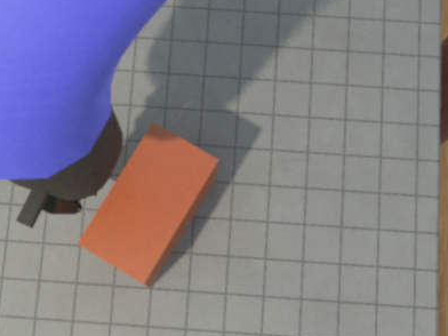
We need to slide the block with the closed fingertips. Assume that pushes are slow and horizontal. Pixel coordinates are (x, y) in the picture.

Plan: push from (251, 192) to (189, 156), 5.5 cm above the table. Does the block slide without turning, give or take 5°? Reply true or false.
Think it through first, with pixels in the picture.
In the picture, it goes mostly left.
The center of mass is at (151, 208). Projected to the push's height, it's at (149, 202).
The push's line passes above the center of mass.
Pushing left, above the center of mass, turns it counterclockwise.
Answer: false
